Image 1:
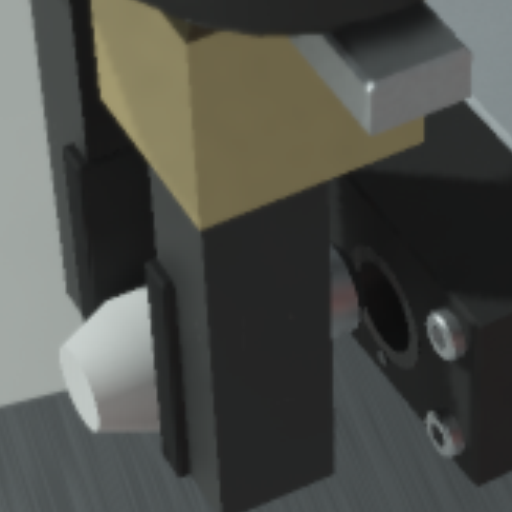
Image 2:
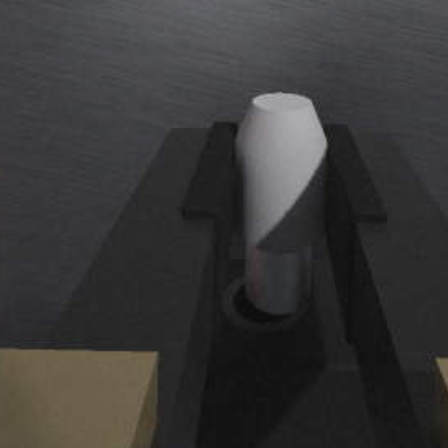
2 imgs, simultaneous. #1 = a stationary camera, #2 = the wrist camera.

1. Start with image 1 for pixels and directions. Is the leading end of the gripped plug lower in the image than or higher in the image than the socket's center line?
higher
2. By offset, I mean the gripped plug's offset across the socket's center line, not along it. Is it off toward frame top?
Yes
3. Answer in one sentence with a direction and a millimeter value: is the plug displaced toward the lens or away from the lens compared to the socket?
It is displaced 2.0 mm toward the lens.
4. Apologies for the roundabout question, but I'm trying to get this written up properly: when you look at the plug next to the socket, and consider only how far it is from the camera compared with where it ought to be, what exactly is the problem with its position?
It's too close to the camera
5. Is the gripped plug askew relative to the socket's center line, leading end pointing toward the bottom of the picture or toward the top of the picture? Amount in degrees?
down, 1°
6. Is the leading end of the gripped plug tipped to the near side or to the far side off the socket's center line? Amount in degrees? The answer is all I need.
0°
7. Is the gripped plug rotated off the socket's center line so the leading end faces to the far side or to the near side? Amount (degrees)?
0°
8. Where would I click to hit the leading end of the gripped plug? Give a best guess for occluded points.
(348, 278)
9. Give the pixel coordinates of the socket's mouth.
(383, 306)
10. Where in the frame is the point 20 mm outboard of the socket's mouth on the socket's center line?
(241, 369)
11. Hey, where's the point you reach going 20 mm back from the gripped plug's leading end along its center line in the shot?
(202, 338)
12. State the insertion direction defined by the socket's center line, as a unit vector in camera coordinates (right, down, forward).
[0.88, -0.38, 0.27]
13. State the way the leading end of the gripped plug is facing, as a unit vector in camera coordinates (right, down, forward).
[0.89, -0.36, 0.27]
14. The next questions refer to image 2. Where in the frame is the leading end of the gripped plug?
(277, 298)
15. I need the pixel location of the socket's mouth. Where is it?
(264, 299)
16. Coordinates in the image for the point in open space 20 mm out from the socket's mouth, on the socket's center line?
(264, 196)
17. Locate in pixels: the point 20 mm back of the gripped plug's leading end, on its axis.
(280, 190)
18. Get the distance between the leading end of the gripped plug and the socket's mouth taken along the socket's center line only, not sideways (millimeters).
3.5 mm
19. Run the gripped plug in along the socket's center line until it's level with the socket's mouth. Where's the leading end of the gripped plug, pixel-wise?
(277, 317)
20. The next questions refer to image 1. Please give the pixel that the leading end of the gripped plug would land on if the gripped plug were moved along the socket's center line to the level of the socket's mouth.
(373, 267)
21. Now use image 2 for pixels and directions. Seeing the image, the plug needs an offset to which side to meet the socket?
The left
